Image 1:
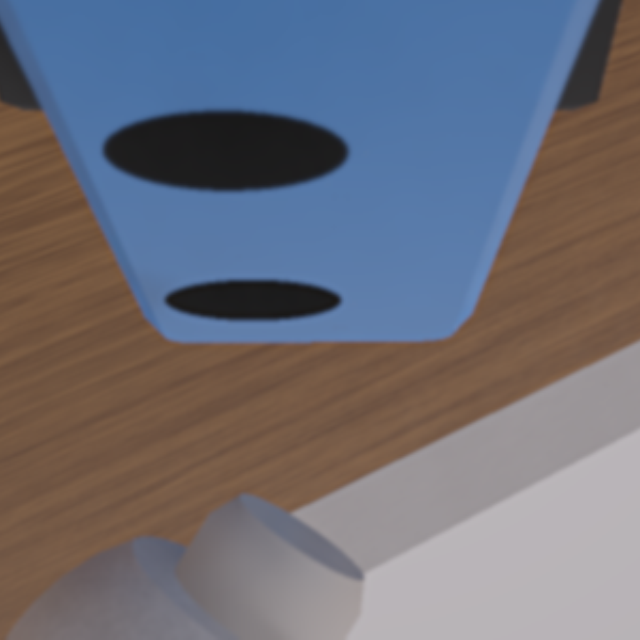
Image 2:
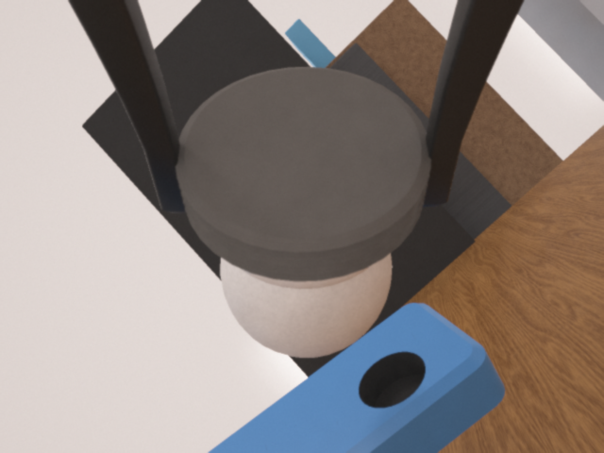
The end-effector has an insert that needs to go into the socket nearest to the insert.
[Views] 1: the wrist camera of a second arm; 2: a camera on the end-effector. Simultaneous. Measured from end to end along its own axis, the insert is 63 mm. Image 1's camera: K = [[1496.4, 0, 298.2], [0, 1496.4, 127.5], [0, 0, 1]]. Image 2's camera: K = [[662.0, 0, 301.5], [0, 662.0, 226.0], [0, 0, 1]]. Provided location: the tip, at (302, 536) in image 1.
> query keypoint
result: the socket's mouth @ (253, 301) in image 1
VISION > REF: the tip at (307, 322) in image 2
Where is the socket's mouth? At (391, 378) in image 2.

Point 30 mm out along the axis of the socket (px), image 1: (251, 589)
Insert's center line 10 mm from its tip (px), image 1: (246, 624)
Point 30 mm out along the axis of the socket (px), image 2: (338, 295)
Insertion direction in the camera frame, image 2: [0.49, 0.77, 0.40]
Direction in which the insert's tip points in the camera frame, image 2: [0.02, 0.61, 0.79]
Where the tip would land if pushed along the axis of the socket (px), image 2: (353, 391)
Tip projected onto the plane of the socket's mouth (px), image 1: (300, 278)
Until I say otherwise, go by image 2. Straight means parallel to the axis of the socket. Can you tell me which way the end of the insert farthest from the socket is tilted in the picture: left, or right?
Right
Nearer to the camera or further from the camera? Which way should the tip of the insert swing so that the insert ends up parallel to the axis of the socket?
Nearer
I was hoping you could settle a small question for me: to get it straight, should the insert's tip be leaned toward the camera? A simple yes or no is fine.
Yes
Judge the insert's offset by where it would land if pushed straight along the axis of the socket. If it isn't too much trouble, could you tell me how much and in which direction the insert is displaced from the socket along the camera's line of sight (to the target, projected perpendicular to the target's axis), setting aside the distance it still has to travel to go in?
4 mm away from the camera
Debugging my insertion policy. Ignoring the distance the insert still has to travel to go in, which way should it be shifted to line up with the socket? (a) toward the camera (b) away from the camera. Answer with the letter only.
a
